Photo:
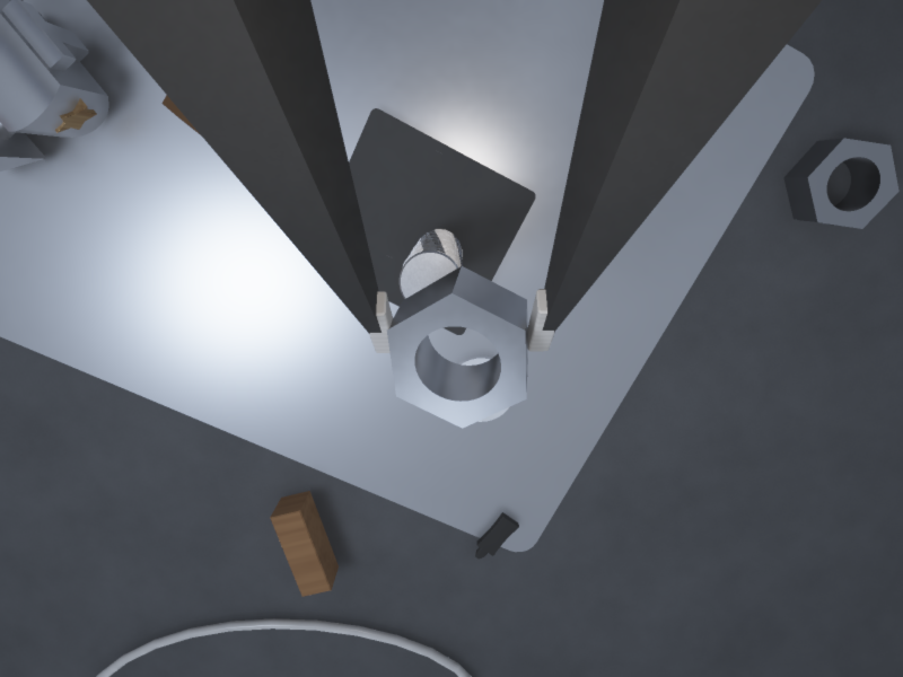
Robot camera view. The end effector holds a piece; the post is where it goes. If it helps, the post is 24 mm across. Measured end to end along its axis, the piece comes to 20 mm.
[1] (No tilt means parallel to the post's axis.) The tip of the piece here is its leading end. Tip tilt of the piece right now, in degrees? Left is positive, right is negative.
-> -7°
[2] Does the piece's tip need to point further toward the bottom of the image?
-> Yes
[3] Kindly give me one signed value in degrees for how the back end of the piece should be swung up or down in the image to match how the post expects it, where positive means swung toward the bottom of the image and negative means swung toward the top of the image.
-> -12°
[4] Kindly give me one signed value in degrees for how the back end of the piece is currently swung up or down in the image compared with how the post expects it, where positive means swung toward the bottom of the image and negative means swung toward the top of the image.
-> +12°
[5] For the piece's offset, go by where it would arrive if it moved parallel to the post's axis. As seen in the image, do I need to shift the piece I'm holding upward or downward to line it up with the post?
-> upward
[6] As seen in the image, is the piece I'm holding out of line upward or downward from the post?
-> downward
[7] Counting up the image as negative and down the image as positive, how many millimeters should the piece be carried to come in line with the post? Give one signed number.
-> -10.0 mm
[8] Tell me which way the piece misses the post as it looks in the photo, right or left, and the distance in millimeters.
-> Right, 12.7 millimeters
